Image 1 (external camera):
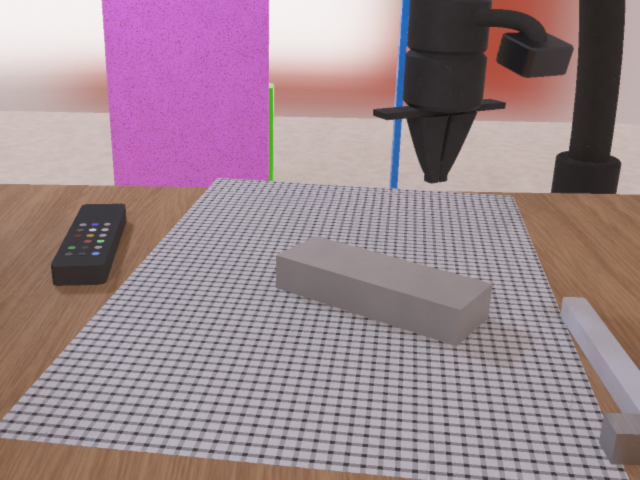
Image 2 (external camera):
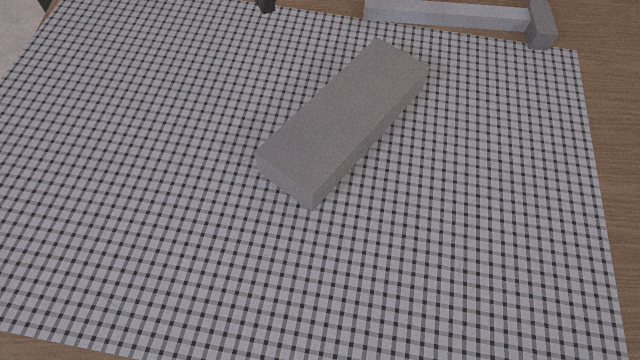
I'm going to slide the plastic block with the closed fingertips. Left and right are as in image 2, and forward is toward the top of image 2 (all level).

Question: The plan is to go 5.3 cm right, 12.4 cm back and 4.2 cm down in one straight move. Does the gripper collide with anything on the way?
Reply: No
